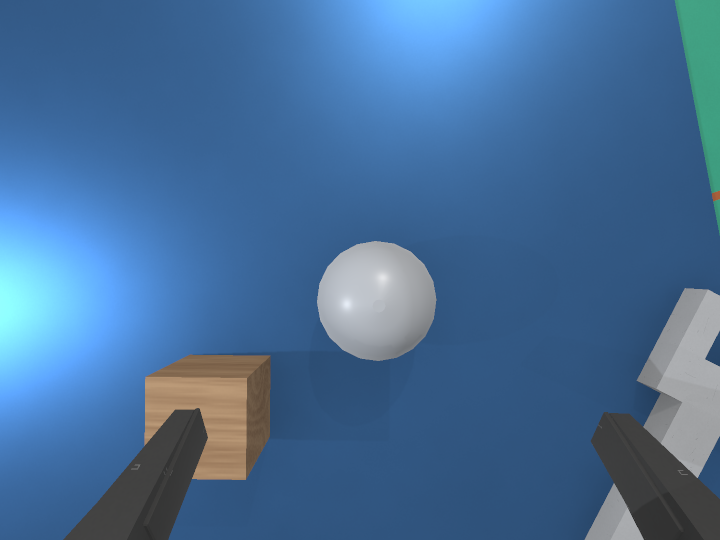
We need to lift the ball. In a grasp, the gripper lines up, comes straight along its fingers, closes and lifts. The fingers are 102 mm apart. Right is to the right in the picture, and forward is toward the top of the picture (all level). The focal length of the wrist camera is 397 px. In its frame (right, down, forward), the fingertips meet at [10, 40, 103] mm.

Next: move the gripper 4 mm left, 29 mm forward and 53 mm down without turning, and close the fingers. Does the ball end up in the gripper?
Yes

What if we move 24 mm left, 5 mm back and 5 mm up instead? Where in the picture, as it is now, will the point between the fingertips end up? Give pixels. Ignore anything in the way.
[303, 452]
